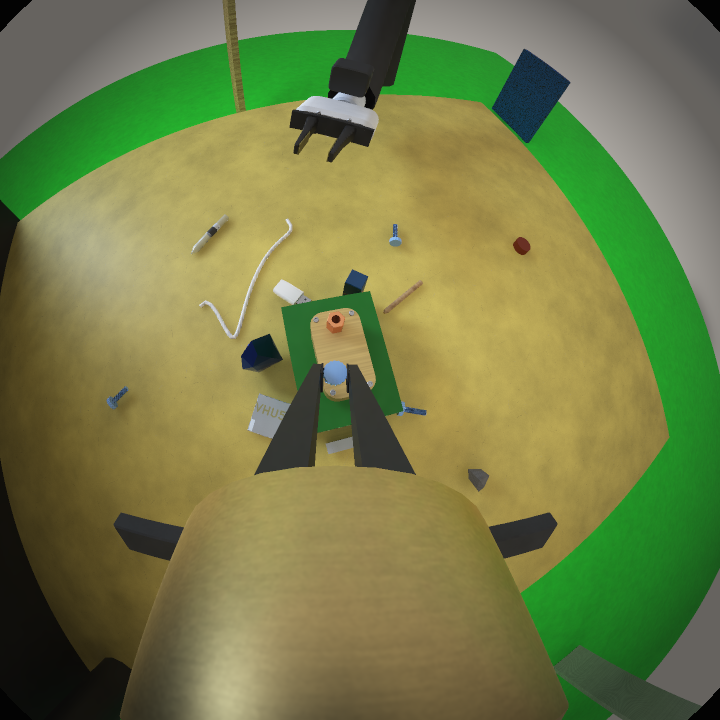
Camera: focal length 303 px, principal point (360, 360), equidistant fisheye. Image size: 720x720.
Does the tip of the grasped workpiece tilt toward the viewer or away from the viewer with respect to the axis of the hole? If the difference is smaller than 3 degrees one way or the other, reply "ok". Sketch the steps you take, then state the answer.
If it were straight, the grasped workpiece would be seen about 11° from end-on
It's seen about 11° from end-on
Its tail end leans 11 - 11 = 0°
So: ok

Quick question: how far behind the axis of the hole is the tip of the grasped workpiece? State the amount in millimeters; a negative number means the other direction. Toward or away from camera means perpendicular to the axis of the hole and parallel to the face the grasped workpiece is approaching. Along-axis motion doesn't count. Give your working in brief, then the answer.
Tip at (328, 379), hole at (336, 319)
Gap along the axis ≈ 3.6 mm
Pushed straight in, it lands at (328, 380)
Its miss has a component of 61.9 px toward the viewer
Scale that way ≈ 1.37 px/mm
Offset = 61.9 / 1.37 = 45.2 mm
So: -45.2
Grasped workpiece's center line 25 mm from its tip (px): (334, 373)
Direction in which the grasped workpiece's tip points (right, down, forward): [-0.24, 0.21, 0.95]
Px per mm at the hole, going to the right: 1.4
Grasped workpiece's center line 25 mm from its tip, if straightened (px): (330, 372)
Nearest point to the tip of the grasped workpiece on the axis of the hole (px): (336, 317)
